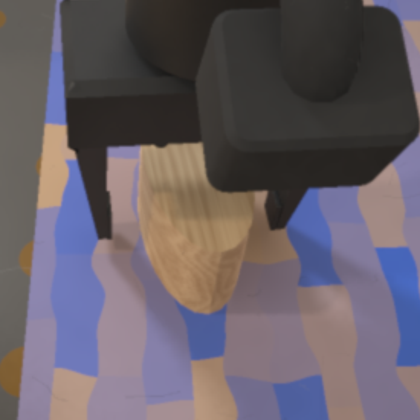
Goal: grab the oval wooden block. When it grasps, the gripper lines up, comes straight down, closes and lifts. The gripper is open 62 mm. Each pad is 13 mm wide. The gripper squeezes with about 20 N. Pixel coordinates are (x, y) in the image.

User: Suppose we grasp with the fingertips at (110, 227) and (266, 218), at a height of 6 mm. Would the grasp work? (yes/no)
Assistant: yes
